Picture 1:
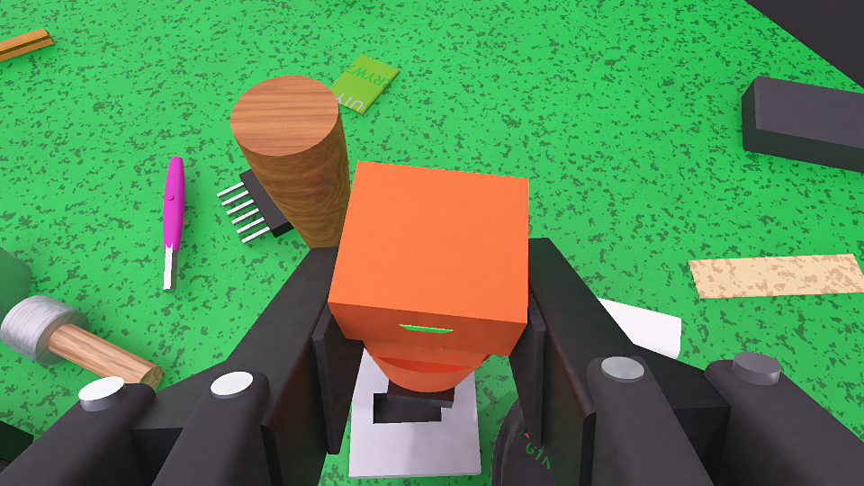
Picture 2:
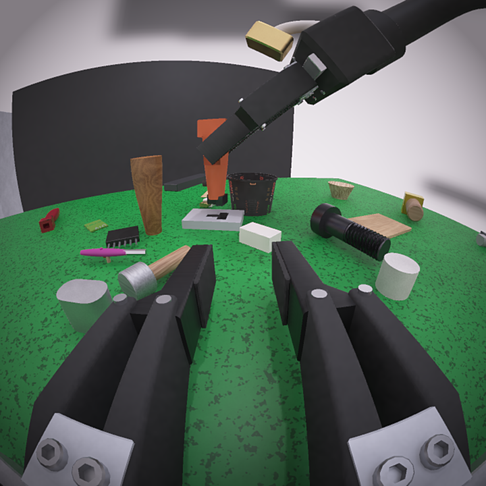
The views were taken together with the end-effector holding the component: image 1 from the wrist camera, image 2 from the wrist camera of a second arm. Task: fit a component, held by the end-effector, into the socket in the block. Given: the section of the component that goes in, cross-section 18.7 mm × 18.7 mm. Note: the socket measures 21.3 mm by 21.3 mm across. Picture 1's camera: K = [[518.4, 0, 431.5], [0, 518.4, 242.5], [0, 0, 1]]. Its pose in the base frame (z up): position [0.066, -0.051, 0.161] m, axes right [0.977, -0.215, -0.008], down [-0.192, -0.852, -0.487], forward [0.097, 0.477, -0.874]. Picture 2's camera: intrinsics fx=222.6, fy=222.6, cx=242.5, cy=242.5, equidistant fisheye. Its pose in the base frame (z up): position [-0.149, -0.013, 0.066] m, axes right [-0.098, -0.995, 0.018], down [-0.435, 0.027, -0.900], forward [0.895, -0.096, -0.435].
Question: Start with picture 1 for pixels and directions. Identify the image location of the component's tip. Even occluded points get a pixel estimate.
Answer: (423, 374)

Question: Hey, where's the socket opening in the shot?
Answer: (406, 387)

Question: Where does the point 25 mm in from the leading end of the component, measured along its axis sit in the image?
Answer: (425, 348)

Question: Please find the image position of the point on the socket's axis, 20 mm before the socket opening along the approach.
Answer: (403, 370)

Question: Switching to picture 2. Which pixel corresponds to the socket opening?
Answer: (217, 215)

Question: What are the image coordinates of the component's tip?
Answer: (216, 203)

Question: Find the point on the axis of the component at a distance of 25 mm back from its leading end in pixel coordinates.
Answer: (216, 179)

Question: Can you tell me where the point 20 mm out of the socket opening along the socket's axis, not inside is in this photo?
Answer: (216, 196)

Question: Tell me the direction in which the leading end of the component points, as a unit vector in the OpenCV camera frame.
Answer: [-0.02, 0.92, 0.39]

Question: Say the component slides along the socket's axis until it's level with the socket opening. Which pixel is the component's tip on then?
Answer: (216, 214)

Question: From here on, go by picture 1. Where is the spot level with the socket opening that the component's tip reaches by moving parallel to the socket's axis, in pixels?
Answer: (423, 383)

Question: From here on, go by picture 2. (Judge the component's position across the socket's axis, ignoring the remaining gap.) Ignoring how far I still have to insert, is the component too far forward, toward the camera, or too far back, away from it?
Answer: It's too far back.

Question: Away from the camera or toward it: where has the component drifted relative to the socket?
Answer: Away from it

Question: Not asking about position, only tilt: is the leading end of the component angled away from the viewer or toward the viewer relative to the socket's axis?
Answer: toward

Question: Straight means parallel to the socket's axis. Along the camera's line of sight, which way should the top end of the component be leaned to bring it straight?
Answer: Toward the camera

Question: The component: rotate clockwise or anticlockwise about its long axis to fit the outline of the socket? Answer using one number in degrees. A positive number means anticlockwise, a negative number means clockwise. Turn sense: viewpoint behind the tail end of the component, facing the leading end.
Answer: 7

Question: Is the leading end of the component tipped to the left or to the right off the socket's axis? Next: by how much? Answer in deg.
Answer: 0°

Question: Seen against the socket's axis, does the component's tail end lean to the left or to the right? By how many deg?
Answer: 0°

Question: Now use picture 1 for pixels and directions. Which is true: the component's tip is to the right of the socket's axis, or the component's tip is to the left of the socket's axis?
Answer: right
